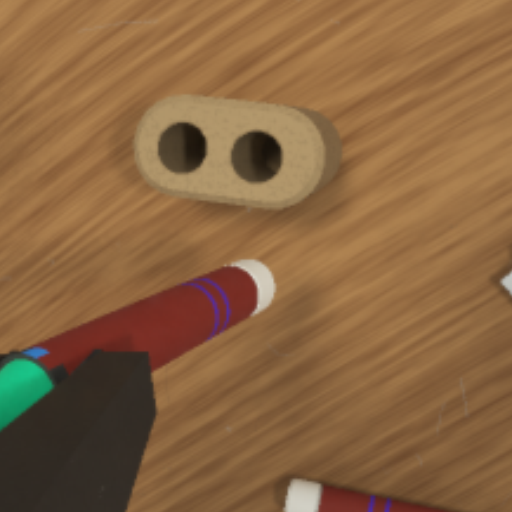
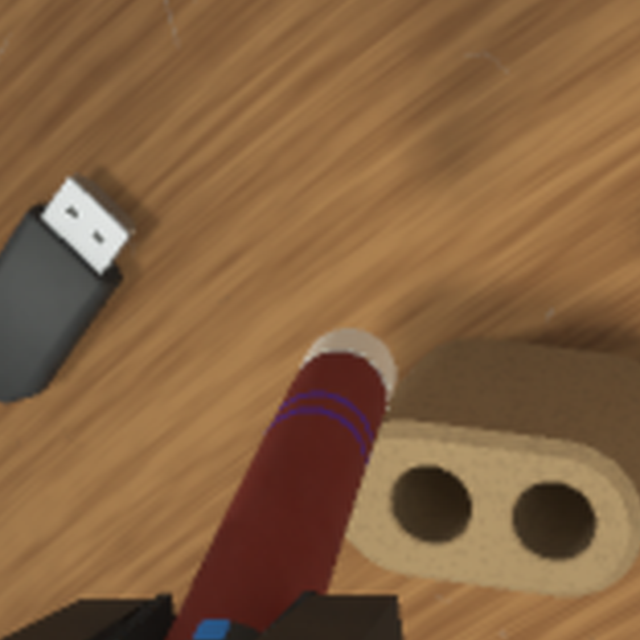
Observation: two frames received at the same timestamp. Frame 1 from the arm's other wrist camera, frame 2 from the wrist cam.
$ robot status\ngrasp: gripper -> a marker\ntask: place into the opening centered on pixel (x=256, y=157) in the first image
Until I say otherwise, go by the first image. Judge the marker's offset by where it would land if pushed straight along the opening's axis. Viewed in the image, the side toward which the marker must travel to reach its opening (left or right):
Left
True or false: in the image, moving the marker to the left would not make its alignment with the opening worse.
True
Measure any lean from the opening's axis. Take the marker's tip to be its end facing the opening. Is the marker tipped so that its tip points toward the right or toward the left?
Its tip points toward the right.
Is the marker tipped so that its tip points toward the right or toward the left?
Its tip points toward the right.
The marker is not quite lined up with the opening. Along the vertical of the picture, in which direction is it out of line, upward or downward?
Downward
